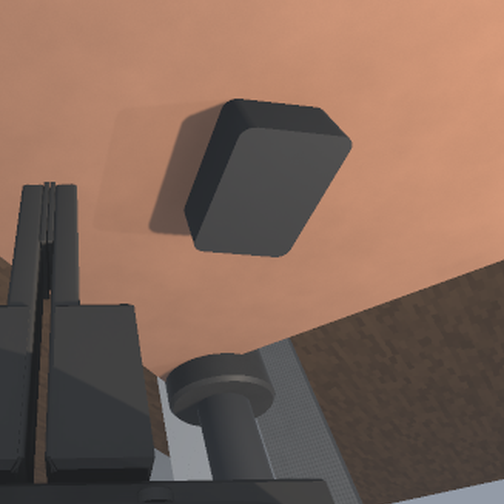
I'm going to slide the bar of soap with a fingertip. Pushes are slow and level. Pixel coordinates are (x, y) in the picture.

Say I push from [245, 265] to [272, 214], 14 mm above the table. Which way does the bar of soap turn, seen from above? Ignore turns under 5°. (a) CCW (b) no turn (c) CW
a

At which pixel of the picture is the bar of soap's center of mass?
[257, 182]
